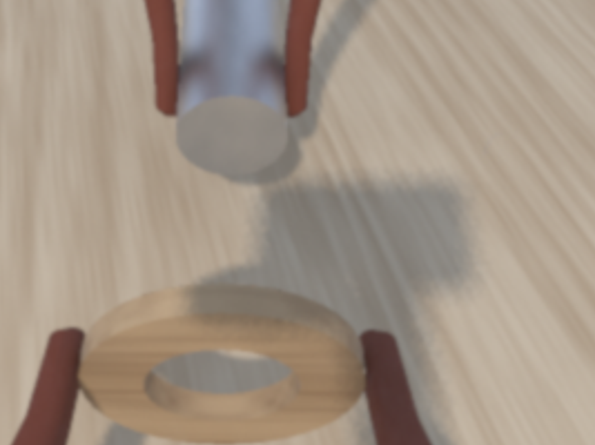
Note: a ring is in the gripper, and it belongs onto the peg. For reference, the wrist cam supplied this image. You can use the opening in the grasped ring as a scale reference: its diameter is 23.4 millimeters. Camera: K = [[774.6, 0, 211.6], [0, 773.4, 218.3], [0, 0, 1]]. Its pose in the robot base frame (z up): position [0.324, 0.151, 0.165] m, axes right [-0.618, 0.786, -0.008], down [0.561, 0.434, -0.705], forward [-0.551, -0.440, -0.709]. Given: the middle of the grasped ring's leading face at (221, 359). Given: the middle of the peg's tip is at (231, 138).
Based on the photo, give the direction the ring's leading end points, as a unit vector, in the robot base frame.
[-0.79, -0.60, 0.11]
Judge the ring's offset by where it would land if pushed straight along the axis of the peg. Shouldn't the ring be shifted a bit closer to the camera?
No
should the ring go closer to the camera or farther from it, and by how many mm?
farther from the camera, 6.9 mm
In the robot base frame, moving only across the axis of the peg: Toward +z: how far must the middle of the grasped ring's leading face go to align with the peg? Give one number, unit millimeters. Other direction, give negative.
-6.8
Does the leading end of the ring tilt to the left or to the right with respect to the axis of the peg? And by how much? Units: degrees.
0 degrees
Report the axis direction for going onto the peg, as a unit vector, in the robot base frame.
[-0.79, -0.60, 0.11]
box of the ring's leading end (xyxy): [82, 282, 362, 417]
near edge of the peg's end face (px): (231, 96)
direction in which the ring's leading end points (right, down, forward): [0.01, -0.78, 0.63]
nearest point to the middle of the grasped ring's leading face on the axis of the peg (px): (232, 380)
